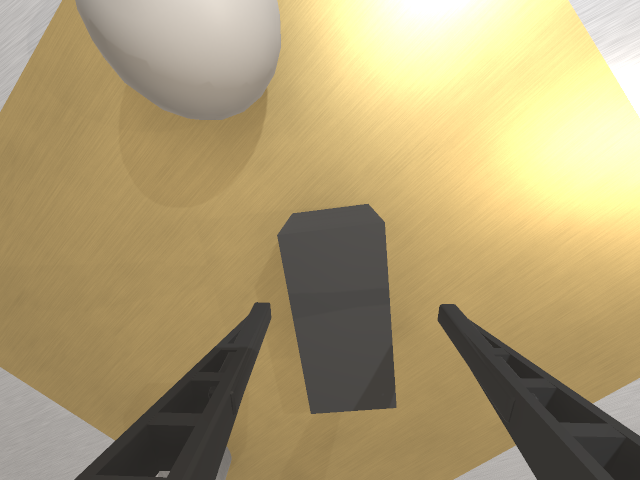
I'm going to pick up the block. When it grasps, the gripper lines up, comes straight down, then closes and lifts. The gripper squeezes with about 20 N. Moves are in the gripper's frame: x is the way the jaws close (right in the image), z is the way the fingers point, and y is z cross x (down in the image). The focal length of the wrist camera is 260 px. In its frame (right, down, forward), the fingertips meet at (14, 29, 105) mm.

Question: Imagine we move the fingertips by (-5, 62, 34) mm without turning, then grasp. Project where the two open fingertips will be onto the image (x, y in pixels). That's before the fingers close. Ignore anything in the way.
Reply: (281, 368) and (393, 370)

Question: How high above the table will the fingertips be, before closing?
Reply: 31 mm

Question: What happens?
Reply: It's held firmly, and lifts cleanly.
